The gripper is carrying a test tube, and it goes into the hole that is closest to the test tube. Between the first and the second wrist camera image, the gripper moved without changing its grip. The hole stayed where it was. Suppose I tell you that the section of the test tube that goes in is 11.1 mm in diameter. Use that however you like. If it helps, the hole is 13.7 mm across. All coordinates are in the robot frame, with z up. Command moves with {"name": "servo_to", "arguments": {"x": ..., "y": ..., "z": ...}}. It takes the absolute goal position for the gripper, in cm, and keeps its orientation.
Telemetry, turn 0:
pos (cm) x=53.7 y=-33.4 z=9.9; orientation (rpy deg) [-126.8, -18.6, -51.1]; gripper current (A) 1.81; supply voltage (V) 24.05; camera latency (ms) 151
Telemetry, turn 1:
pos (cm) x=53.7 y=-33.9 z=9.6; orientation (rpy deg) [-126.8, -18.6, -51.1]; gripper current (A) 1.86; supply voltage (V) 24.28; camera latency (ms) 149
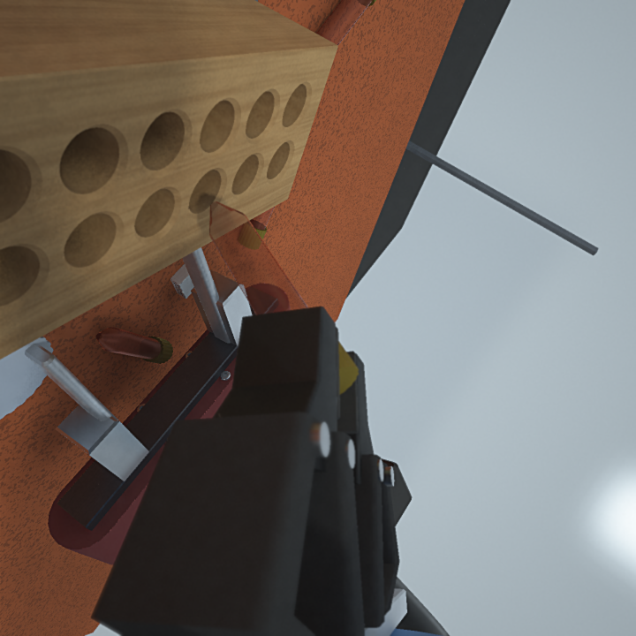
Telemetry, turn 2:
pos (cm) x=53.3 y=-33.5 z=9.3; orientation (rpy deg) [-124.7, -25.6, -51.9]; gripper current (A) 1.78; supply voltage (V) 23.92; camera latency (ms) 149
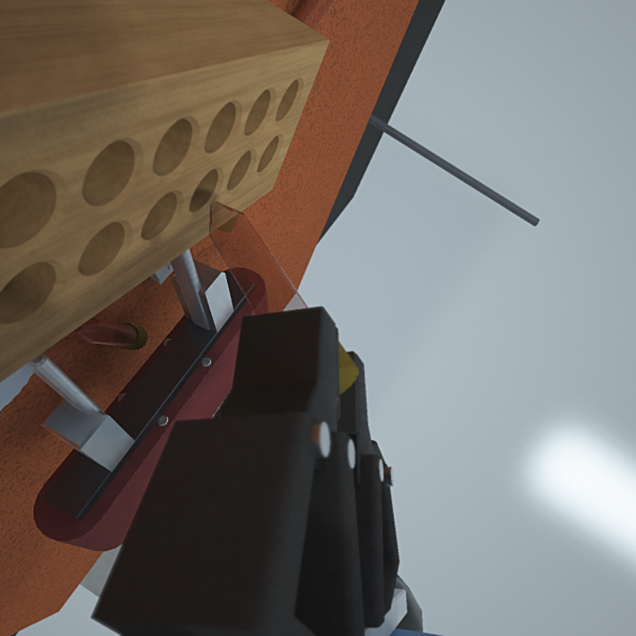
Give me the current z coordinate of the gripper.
9.3
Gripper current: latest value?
1.78 A
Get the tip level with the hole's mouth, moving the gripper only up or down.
{"name": "servo_to", "arguments": {"x": 53.3, "y": -33.5, "z": 8.8}}
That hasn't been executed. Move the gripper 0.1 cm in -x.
{"name": "servo_to", "arguments": {"x": 53.2, "y": -33.5, "z": 9.3}}
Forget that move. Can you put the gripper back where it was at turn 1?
{"name": "servo_to", "arguments": {"x": 53.7, "y": -33.9, "z": 9.6}}
